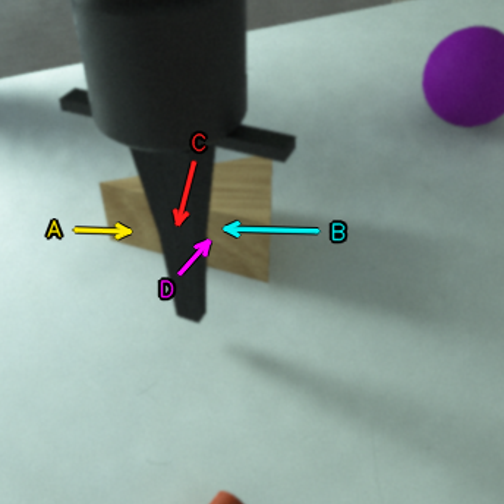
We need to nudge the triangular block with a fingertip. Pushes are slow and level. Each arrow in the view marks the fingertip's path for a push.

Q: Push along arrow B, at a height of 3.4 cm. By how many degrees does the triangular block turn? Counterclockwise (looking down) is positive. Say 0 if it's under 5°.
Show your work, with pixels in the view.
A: The push goes from (317, 231) to (226, 228).
In the view, it goes mostly left.
The center of mass is at (214, 215). Projected to the push's height, it's at (213, 197).
The push's line passes below the center of mass.
Pushing left, below the center of mass, turns it clockwise.
Answer: -29
